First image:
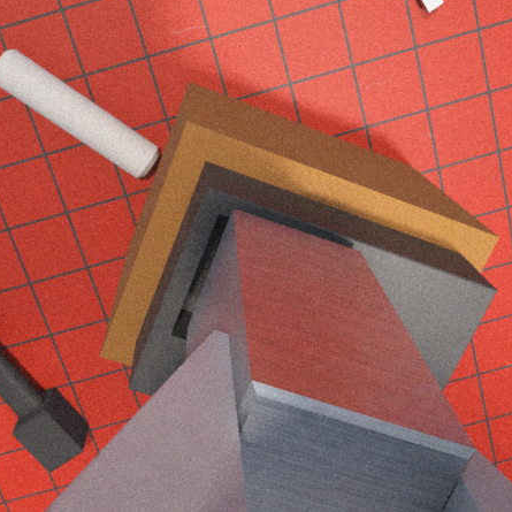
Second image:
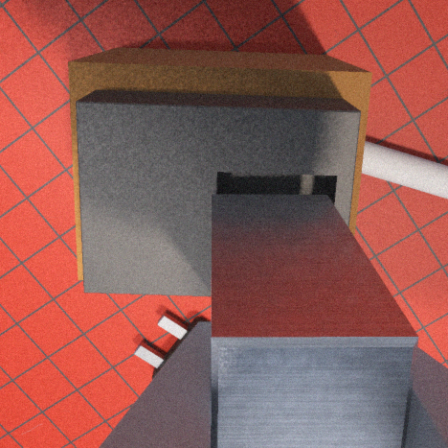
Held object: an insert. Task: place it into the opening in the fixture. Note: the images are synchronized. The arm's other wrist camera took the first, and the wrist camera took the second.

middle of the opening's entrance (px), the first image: [258, 297]
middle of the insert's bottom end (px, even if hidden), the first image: [272, 288]
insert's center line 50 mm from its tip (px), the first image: [296, 399]
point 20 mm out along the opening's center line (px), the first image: [266, 335]
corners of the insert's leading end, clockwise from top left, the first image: [235, 212], [353, 252], [306, 358], [193, 322]
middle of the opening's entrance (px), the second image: [273, 230]
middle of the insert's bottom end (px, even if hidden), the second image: [267, 246]
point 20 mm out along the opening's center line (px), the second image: [279, 256]
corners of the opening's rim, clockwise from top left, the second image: [217, 171], [337, 175], [326, 284], [213, 281]
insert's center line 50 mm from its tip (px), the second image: [288, 335]
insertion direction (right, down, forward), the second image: [0.00, -0.29, 0.96]
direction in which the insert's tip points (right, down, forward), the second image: [-0.02, -0.29, 0.96]
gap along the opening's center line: 2 mm
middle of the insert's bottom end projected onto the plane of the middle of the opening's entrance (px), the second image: [266, 243]
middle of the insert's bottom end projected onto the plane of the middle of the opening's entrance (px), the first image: [271, 284]

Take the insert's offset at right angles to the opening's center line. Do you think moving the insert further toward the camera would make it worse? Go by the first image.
Yes

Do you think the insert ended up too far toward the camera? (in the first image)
Yes

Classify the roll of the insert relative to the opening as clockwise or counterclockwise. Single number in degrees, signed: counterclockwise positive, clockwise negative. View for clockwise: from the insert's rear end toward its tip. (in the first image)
1

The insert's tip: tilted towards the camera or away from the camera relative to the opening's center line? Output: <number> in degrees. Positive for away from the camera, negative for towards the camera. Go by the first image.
1

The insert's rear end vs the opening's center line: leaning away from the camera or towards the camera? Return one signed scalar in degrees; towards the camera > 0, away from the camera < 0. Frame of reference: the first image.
1

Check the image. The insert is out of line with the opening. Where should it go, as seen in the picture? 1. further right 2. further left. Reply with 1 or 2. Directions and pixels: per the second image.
1
